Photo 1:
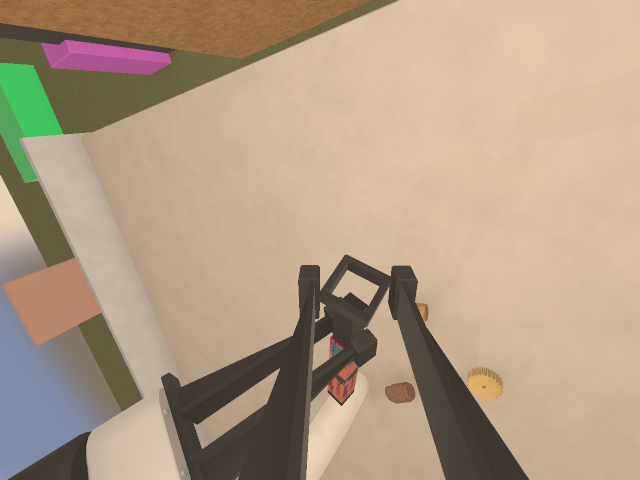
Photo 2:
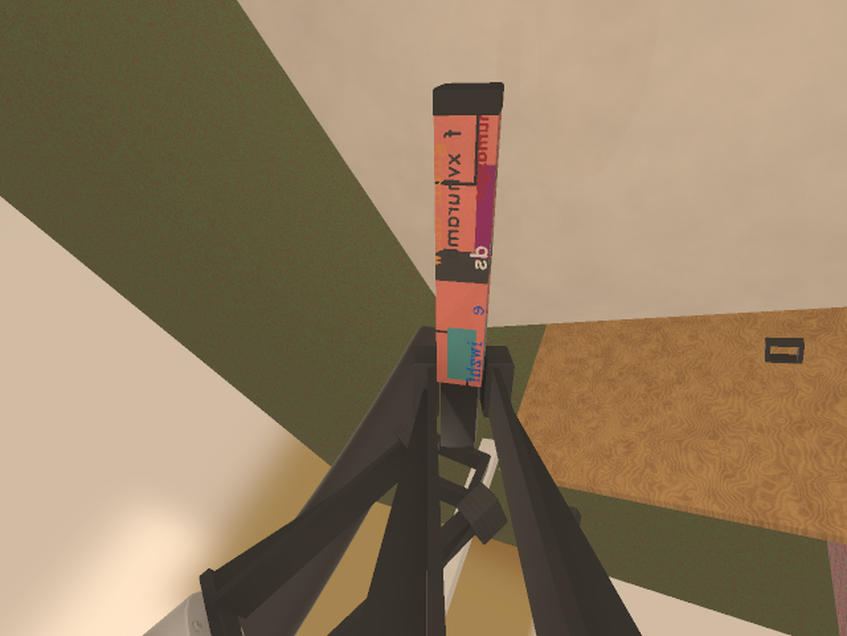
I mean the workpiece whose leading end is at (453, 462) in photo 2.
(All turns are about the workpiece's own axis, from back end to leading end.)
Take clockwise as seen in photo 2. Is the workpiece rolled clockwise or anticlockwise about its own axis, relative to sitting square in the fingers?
Anticlockwise
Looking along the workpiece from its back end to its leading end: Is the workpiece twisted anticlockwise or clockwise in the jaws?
Clockwise
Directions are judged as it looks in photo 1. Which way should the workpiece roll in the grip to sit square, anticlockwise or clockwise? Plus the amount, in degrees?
31° anticlockwise
